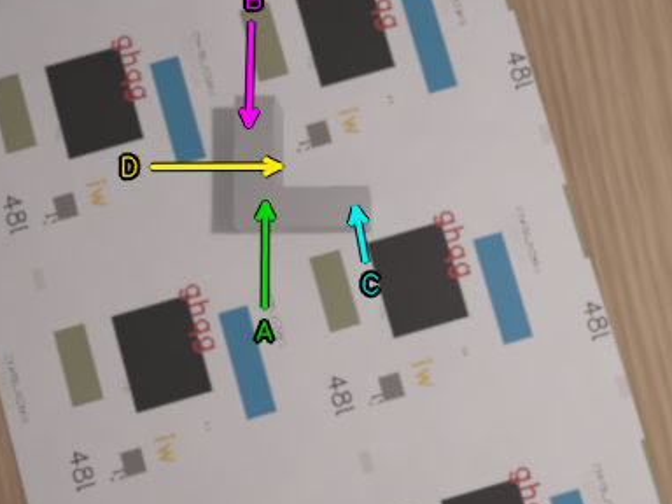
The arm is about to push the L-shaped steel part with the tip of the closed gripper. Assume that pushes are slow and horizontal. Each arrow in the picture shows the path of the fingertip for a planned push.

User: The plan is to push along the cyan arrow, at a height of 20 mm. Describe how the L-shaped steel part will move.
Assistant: It slides, and turns counterclockwise by about 25° (seen from above).

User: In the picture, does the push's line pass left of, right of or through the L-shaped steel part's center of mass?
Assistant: Right of it

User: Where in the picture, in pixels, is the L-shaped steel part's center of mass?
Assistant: (286, 184)

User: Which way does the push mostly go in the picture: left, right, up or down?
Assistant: up

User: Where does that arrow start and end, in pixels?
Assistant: From (365, 260) to (355, 208)
